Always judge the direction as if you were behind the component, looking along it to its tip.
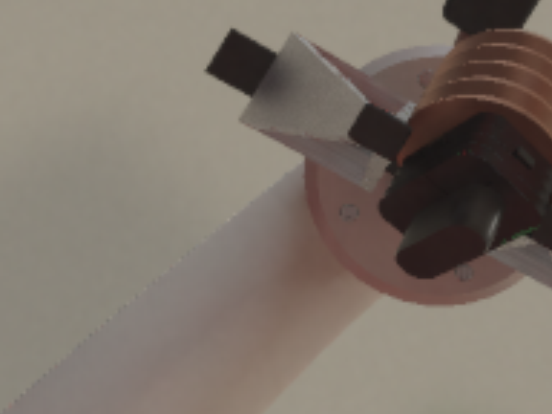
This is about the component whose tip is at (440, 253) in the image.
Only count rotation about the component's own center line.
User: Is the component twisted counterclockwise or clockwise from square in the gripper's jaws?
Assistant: Counterclockwise
